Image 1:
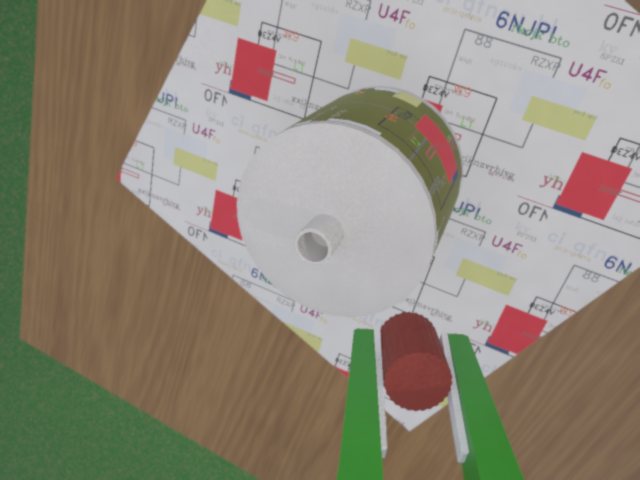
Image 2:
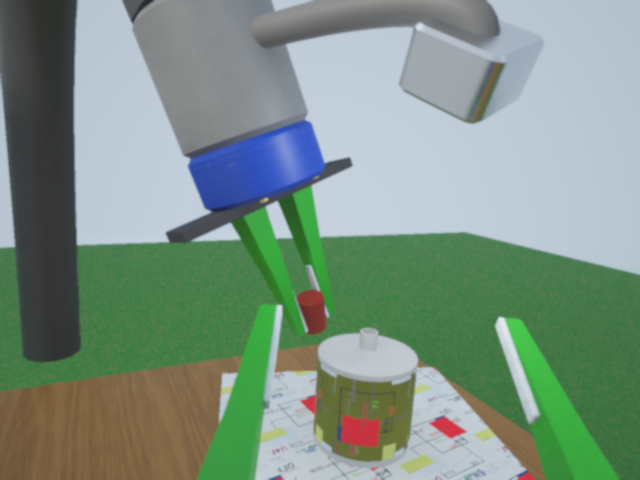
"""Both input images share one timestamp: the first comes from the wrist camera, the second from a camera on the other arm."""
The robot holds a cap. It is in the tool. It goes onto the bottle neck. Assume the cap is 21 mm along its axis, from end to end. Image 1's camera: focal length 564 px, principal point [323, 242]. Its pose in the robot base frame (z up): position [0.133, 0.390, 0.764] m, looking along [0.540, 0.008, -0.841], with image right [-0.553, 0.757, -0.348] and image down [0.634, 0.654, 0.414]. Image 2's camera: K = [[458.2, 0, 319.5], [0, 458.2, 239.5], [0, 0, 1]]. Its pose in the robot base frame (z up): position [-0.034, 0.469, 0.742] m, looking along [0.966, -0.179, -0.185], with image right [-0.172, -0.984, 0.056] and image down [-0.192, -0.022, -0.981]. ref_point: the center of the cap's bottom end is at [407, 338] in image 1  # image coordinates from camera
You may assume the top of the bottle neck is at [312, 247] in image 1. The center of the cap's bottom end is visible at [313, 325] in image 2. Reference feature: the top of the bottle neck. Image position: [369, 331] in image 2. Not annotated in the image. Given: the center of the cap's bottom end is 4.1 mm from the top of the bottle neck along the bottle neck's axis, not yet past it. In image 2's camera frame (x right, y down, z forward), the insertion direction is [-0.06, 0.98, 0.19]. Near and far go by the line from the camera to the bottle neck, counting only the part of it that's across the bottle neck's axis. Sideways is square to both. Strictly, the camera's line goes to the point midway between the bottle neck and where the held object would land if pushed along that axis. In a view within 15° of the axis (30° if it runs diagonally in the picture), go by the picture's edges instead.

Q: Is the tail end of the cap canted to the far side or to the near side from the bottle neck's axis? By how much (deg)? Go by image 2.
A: 20° to the near side
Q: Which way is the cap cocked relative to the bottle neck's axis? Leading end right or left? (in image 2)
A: Right
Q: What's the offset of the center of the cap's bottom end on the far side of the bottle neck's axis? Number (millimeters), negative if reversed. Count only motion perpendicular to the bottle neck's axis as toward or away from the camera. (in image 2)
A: -8.8
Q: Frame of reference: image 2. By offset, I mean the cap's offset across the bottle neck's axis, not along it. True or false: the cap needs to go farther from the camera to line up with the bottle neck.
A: True
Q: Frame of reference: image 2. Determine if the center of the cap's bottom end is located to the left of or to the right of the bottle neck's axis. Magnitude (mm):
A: 33.1 mm left
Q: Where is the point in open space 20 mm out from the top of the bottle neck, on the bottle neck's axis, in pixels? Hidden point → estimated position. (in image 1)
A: [281, 282]
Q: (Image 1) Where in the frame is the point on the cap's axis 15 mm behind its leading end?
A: [414, 369]
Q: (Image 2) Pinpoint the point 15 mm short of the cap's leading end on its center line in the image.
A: [311, 305]
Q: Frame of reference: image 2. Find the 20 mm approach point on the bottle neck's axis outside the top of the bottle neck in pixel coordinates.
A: [371, 299]
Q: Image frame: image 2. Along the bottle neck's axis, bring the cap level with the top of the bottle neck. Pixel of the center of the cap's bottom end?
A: [313, 332]
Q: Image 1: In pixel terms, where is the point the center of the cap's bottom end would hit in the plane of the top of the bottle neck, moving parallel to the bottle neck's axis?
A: [410, 329]
